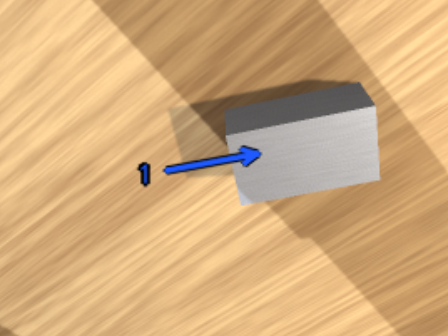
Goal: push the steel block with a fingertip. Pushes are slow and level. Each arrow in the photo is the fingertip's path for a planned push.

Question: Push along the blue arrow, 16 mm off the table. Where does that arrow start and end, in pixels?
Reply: From (167, 170) to (256, 153)

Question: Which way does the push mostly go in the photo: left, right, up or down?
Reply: right

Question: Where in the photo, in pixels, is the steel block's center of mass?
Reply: (300, 143)

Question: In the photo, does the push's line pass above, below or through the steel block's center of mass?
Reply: Through it

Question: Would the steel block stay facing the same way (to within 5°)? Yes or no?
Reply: Yes
